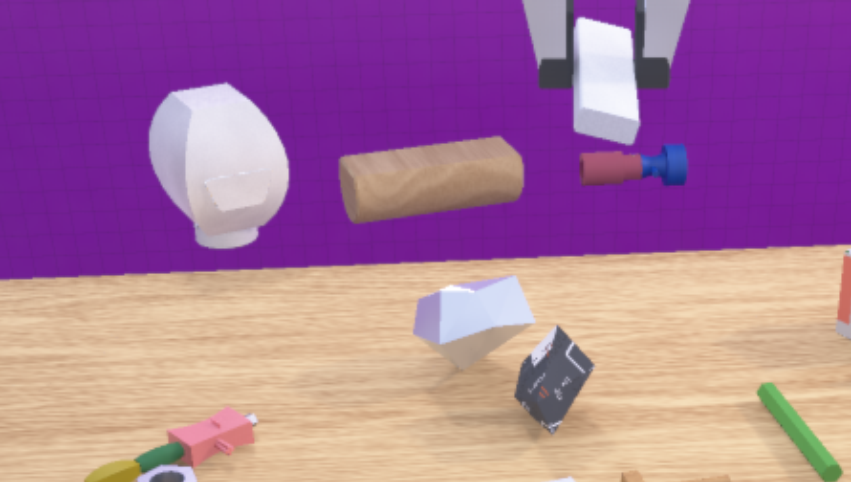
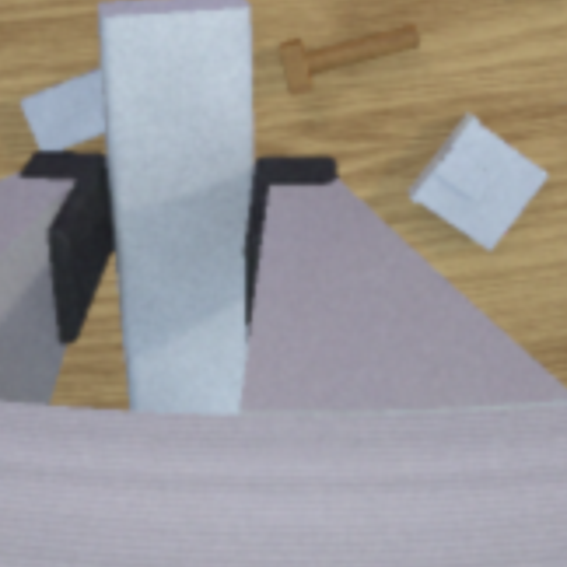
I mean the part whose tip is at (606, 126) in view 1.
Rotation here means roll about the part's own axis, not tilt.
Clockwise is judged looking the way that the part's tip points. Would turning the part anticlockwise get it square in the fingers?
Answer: No

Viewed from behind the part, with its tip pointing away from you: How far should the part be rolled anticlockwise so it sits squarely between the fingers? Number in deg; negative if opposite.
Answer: -15
